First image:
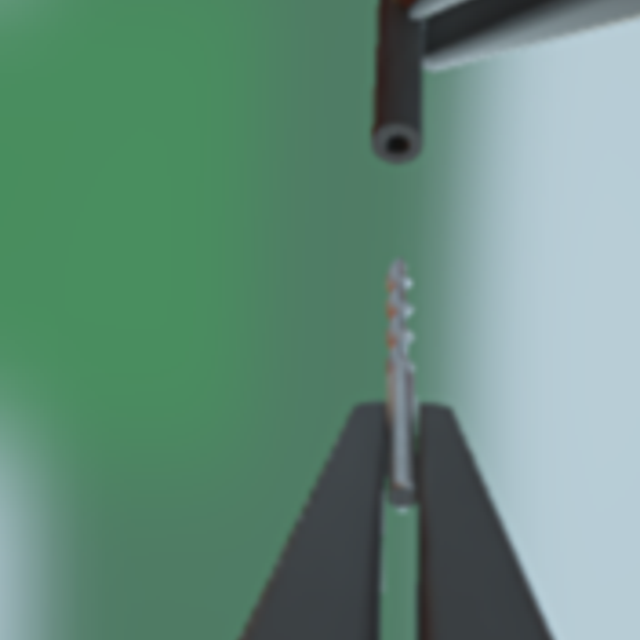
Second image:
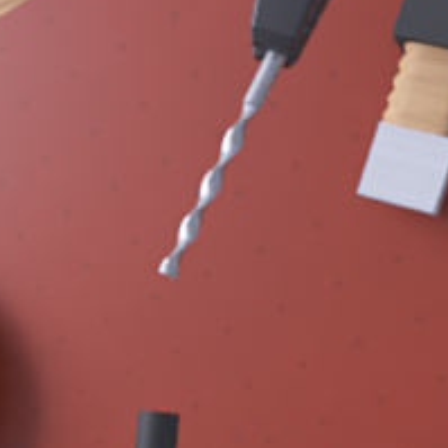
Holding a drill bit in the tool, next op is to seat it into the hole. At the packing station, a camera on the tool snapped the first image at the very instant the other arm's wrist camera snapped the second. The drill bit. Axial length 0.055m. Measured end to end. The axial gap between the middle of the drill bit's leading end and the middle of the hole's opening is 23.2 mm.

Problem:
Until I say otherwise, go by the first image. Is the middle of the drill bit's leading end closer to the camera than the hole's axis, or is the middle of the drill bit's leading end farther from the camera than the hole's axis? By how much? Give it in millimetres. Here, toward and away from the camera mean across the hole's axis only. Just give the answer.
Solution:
Farther, 1 mm
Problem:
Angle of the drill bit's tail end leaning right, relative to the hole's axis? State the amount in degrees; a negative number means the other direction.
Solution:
1
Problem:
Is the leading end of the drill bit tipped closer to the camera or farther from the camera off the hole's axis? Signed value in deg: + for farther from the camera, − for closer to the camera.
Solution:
22
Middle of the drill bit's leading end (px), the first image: (399, 268)
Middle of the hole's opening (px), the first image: (397, 144)
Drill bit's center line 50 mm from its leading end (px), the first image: (402, 470)
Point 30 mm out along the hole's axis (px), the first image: (392, 303)
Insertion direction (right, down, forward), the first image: [0.03, -0.74, 0.67]
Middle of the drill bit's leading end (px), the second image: (167, 275)
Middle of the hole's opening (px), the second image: (159, 412)
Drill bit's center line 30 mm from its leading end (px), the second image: (250, 109)
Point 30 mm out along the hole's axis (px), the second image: (176, 235)
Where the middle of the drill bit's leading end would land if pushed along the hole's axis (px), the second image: (154, 411)
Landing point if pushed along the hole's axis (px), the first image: (402, 148)
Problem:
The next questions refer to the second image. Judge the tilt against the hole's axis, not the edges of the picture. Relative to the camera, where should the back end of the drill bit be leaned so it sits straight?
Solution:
Away from the camera
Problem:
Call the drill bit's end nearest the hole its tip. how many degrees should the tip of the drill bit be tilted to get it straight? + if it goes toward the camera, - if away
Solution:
+5°
